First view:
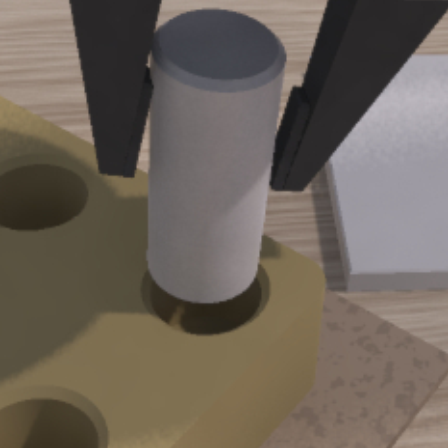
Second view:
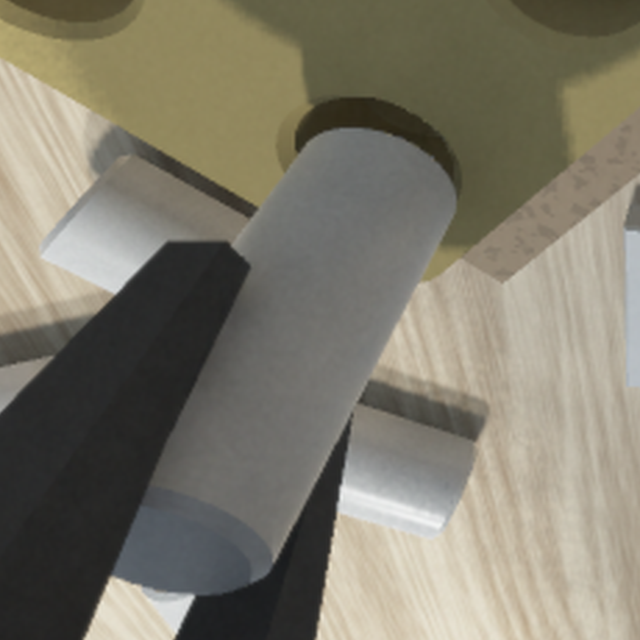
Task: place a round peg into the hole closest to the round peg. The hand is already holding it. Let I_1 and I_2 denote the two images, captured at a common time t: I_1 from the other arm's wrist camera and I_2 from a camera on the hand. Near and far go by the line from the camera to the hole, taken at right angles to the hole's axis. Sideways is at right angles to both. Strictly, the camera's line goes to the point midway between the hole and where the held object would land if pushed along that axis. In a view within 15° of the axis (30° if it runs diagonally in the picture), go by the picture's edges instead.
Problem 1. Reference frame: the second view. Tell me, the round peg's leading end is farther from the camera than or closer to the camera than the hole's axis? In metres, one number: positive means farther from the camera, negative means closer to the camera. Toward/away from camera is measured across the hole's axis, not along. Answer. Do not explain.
-0.0019
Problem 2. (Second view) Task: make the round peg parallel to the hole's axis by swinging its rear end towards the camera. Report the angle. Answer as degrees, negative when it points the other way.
4.7
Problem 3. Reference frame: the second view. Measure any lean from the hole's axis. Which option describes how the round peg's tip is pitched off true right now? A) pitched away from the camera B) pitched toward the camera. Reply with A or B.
B
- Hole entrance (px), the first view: [206, 287]
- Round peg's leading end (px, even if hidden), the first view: [202, 265]
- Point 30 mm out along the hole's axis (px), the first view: [203, 167]
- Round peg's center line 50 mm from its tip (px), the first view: [218, 51]
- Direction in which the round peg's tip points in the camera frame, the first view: [-0.14, 0.65, 0.75]
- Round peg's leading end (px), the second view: [382, 179]
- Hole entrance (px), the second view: [370, 166]
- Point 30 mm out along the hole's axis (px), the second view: [266, 333]
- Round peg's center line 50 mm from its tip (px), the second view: [162, 534]
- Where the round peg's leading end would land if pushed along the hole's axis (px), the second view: [391, 165]
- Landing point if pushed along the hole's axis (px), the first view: [202, 276]
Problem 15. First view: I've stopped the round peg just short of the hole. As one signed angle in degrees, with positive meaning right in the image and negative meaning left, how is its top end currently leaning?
3.8°
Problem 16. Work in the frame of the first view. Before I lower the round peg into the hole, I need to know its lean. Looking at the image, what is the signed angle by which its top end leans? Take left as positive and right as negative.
-3.8°
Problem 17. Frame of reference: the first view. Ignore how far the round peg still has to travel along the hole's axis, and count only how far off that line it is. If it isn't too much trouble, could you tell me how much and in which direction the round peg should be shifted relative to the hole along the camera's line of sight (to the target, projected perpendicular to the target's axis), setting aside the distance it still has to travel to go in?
3.0 mm toward the camera
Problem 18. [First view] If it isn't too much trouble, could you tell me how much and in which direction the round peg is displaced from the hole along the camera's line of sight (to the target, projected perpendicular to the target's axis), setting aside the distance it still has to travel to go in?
3.0 mm away from the camera
